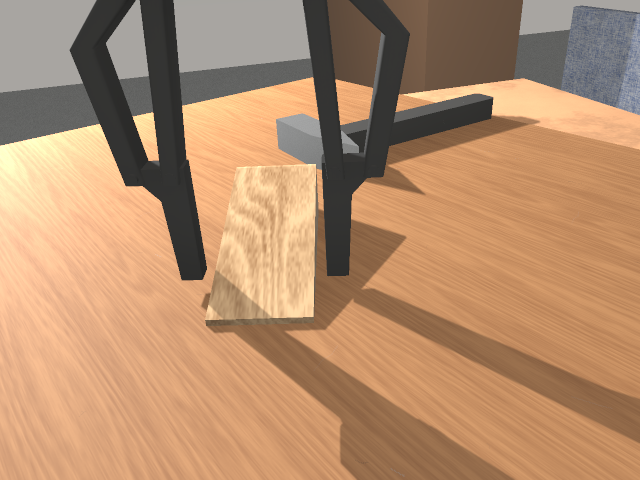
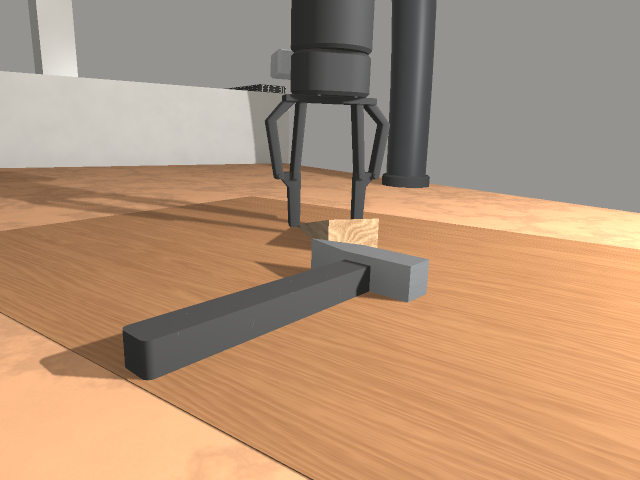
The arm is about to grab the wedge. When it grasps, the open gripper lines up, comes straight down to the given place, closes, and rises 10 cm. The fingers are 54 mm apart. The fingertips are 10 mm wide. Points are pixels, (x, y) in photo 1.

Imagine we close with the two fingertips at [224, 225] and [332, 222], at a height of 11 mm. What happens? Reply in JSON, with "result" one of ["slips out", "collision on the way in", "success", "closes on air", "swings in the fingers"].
{"result": "success"}
